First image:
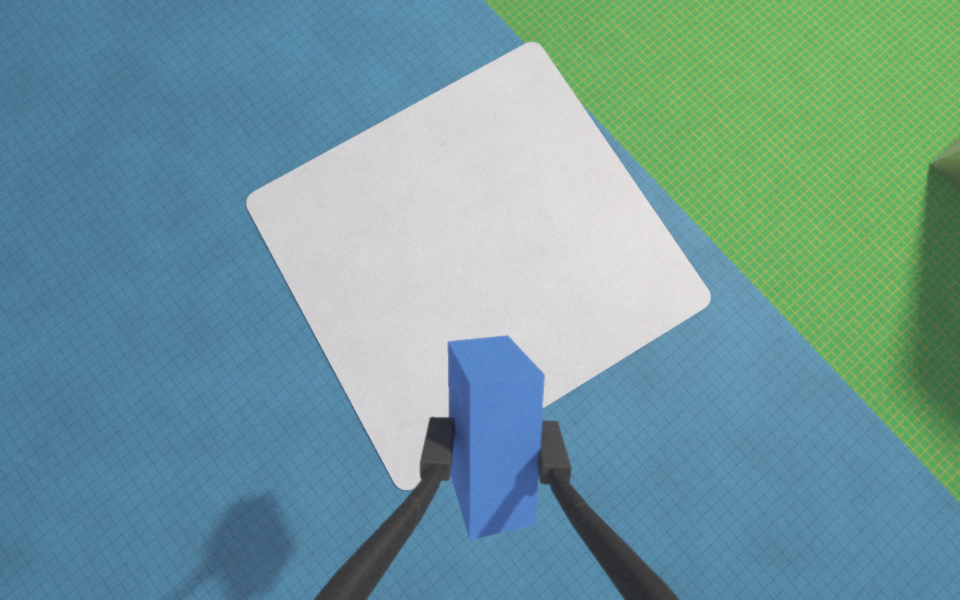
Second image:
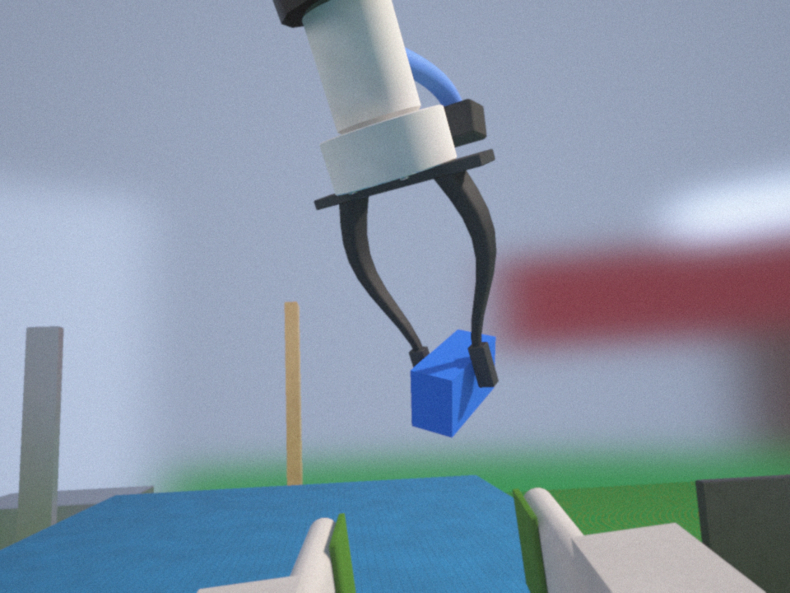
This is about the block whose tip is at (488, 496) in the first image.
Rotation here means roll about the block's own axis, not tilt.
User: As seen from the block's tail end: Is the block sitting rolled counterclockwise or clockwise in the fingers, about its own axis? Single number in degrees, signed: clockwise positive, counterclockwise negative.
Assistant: -16.4
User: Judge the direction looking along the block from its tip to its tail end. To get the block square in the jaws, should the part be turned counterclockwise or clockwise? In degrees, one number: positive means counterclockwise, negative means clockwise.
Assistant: 16.4
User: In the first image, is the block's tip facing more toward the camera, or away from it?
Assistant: Away
